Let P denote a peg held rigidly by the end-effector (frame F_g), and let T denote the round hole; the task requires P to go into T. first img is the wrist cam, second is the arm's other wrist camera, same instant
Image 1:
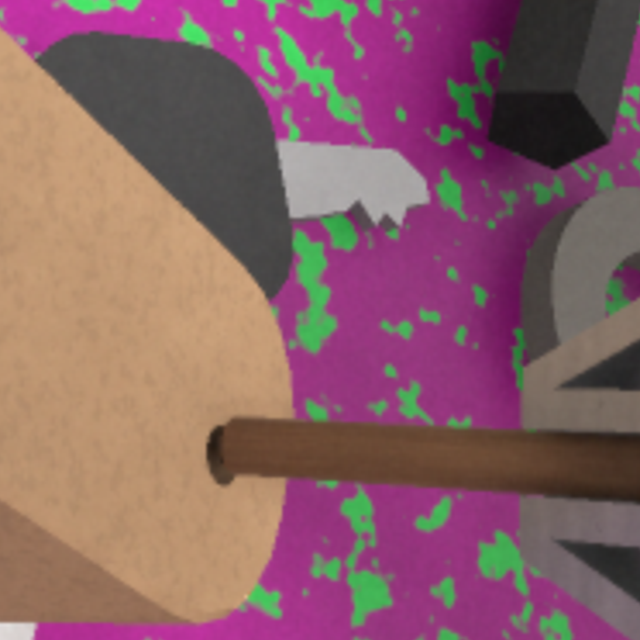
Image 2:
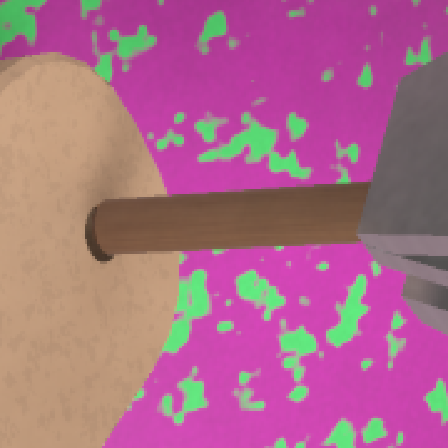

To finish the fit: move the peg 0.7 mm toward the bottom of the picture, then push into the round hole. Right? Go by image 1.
No. Swing the peg's rear end 6° toward the top of the picture and 4° to the near side, pivoting on its leading end. Then make that move, and slide it straight in.
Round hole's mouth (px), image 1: [222, 455]
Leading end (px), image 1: [226, 444]
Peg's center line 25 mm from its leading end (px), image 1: [588, 465]
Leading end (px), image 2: [101, 227]
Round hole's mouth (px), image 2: [102, 233]
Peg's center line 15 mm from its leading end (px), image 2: [292, 216]
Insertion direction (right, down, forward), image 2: [-0.73, 0.15, 0.67]
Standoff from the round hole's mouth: 0.3 mm
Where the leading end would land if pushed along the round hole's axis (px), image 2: [97, 227]
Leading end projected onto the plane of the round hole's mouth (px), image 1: [222, 445]
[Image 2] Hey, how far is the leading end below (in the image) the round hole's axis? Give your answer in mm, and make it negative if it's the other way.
-0.4
